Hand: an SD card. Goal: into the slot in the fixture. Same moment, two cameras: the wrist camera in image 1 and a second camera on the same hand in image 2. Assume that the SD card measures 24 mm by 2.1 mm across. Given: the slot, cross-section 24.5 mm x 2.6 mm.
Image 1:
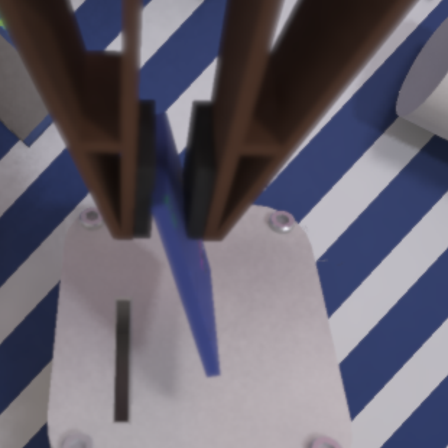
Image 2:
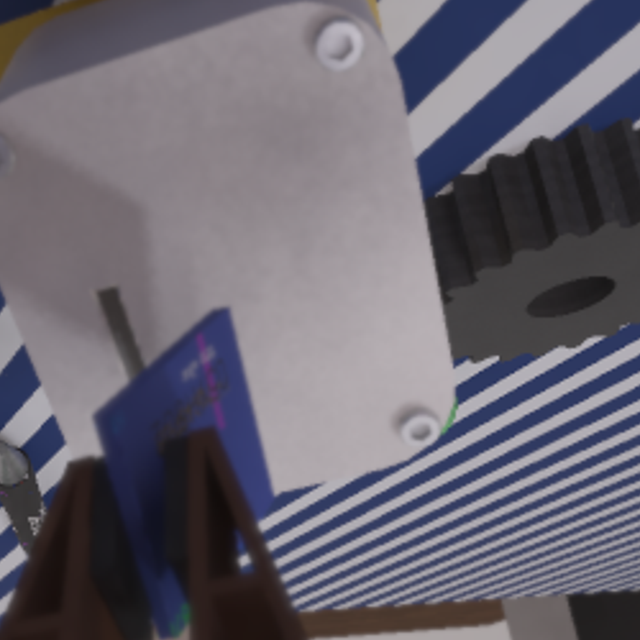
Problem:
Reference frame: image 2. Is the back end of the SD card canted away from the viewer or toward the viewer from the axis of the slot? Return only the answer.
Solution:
toward
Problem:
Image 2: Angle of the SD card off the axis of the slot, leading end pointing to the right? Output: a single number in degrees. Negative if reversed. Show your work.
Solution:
Leading end at (245, 406)
30 mm back along its center line: (143, 522)
If it were straight, that would be at (251, 566)
The difference has a component of 109.4 px to the left
At about 10.46 px/mm, that's 109.4 / 10.46 = 10.5 mm
Its back end leans asin(10.5 / 30) = 20° that way, so its leading end points to the right
Answer: 20
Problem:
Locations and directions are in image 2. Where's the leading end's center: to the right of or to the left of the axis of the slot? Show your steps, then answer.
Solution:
Leading end at (245, 406), slot at (136, 374)
Gap along the axis ≈ 13.5 mm
Pushed straight in, it lands at (243, 351)
Its miss has a component of 105.7 px to the right
Scale that way ≈ 7.85 px/mm
Offset = 105.7 / 7.85 = 13.5 mm
Answer: right
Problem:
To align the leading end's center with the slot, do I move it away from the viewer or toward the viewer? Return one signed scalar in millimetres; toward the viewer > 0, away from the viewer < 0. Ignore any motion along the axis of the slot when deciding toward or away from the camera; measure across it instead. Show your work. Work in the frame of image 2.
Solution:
Image 2: leading end at (245, 406), slot at (136, 374)
Image 1: leading end at (209, 319), slot at (122, 355)
Let g be the gap along the axis, d the offset away from image 2's camera, and s the offset to the right in image 2
s ≈ 13.5 mm
In image 2 it looks 2.1 mm out along the axis: 0.49 g + 0.87 d - 0.08 s = 2.1
In image 1 it looks 6.0 mm out along the axis: 0.49 g - 0.83 d - 0.28 s = 6.0
Solving: g = 13.4 mm, d = -3.9 mm
Answer: -3.9
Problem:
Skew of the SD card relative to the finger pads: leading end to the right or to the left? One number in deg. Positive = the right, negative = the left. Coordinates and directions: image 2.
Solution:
17
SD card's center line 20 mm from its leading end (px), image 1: (180, 223)
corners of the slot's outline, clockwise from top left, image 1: (116, 298), (130, 298), (128, 421), (113, 420)
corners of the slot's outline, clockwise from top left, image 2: (95, 293), (115, 287), (174, 449), (155, 454)
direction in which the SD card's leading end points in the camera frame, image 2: [0.41, -0.46, 0.79]
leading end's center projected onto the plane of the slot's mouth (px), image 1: (200, 360)
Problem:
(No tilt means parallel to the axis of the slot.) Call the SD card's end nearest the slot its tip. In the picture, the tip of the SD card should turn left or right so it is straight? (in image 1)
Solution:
left
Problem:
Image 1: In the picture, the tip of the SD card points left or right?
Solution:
right
